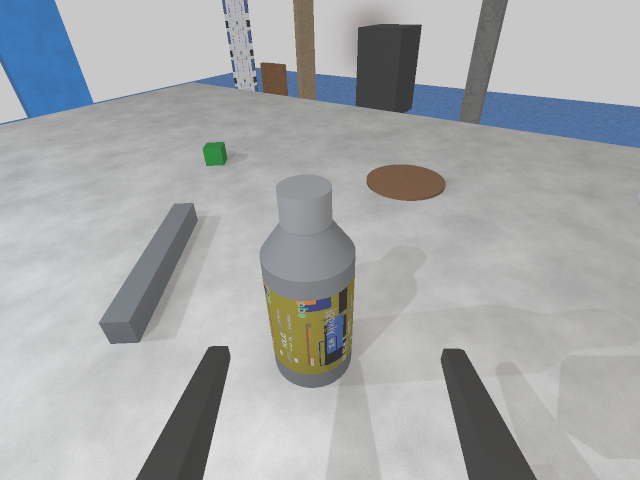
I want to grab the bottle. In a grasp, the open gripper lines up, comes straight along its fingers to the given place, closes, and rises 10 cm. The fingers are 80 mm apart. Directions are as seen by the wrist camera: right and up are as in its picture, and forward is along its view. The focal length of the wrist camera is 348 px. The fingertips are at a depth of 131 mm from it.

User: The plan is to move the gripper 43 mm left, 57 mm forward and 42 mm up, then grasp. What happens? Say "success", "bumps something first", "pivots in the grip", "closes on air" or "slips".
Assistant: bumps something first
